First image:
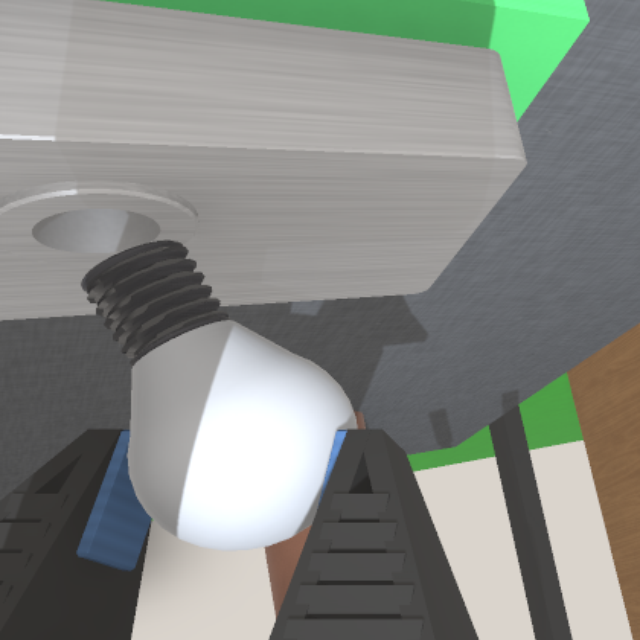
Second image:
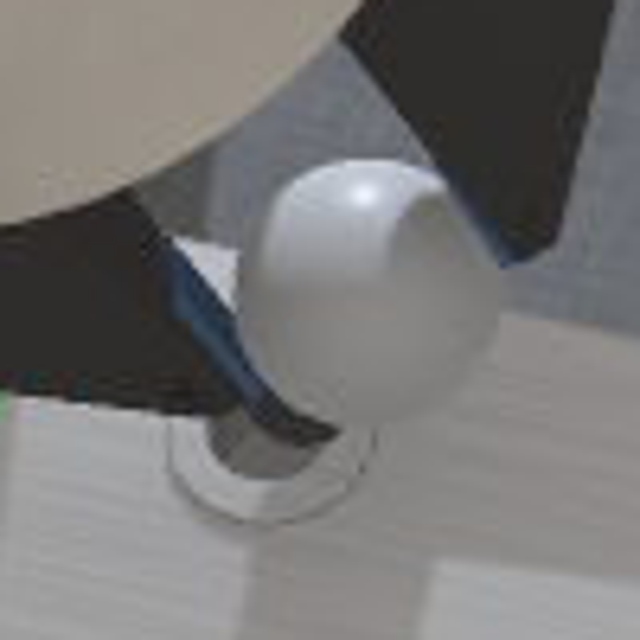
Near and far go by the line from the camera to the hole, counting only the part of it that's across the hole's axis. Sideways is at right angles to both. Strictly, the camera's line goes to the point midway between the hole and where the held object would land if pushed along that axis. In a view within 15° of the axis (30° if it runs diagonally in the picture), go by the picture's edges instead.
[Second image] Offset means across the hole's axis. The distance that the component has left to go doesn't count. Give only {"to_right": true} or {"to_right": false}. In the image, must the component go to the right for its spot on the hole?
{"to_right": false}
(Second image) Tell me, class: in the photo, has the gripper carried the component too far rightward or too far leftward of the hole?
It has carried it too far rightward.
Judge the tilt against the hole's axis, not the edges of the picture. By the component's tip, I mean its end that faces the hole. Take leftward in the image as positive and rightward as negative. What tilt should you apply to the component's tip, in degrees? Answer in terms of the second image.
-18°
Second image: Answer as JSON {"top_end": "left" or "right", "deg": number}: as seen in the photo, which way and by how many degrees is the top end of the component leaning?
{"top_end": "right", "deg": 18}
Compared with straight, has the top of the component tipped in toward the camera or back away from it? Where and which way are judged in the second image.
It has tipped 13 degrees in toward the camera.
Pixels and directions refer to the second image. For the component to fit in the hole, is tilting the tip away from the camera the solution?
No
